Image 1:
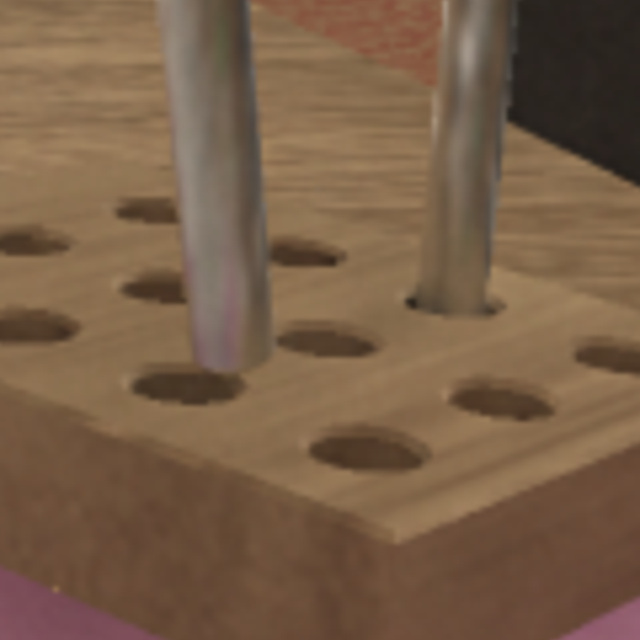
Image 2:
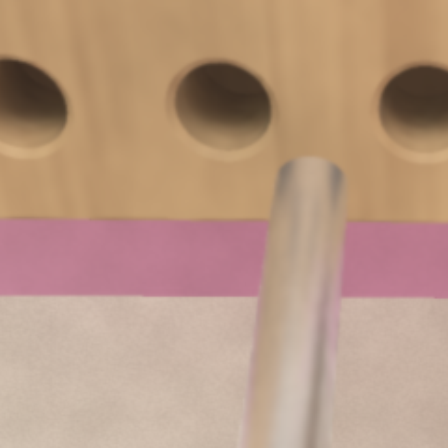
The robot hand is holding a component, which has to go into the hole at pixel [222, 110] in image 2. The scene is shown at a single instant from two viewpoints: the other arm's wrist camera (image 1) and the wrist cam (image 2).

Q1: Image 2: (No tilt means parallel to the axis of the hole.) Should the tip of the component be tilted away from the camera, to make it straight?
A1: Yes
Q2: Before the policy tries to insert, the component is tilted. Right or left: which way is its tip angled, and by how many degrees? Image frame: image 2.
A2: Left, 4 degrees
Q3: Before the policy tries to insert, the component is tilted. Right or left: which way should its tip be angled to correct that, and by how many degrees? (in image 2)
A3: Right, 4 degrees
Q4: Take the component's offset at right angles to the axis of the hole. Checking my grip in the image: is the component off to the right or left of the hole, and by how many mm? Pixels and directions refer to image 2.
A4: Right, 9.2 mm
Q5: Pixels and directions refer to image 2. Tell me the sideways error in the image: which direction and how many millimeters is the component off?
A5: Right, 9.2 mm
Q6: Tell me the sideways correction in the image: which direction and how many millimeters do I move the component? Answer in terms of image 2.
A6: Left, 9.2 mm
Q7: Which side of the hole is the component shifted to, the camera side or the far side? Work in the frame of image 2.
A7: The far side, 1.4 mm.
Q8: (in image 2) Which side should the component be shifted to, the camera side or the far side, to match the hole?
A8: The camera side, 1.4 mm.
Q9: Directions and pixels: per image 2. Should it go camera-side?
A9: Yes.
